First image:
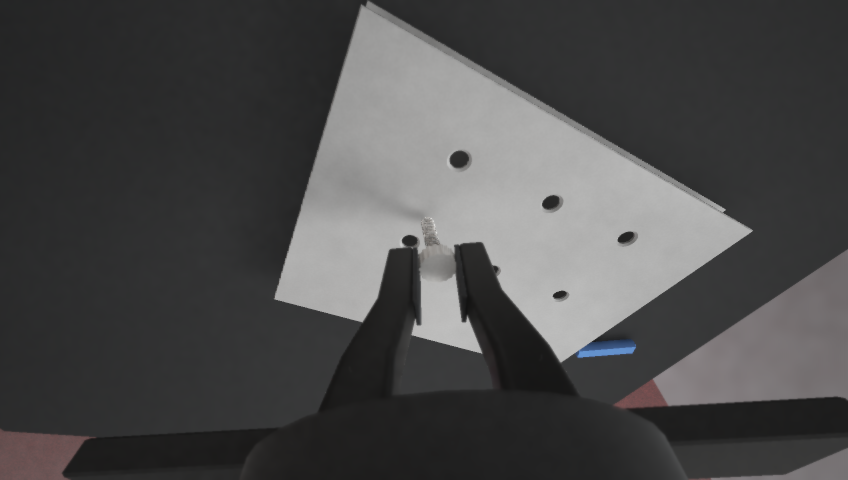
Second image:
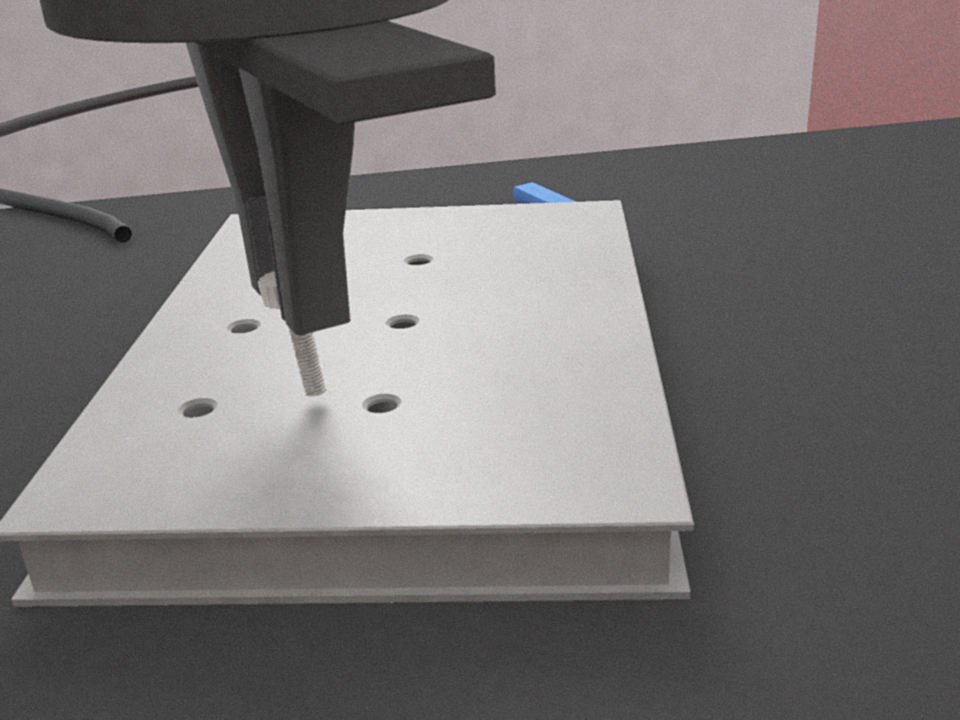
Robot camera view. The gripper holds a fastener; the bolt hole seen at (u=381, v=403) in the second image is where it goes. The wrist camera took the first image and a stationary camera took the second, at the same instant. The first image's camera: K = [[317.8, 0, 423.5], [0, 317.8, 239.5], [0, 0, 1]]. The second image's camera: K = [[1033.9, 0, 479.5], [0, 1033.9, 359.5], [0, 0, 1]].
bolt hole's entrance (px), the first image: [409, 242]
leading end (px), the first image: [427, 222]
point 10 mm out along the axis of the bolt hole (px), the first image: [409, 259]
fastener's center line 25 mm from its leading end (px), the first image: [437, 266]
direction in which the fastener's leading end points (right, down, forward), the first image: [-0.12, -0.59, 0.80]
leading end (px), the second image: [316, 392]
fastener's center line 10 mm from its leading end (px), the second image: [305, 349]
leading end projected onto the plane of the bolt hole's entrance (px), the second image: [317, 402]
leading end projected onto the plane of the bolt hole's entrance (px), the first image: [427, 218]
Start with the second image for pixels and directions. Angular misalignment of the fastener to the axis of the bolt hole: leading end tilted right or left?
right
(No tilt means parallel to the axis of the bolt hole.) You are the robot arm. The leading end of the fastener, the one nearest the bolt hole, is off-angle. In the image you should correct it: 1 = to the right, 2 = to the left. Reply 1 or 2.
2
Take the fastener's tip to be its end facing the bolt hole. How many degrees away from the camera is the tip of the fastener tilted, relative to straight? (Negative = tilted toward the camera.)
-5°
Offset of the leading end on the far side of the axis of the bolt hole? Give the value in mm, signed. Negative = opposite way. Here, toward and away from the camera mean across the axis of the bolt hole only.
+3.9
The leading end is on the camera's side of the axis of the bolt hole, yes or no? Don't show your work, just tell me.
no
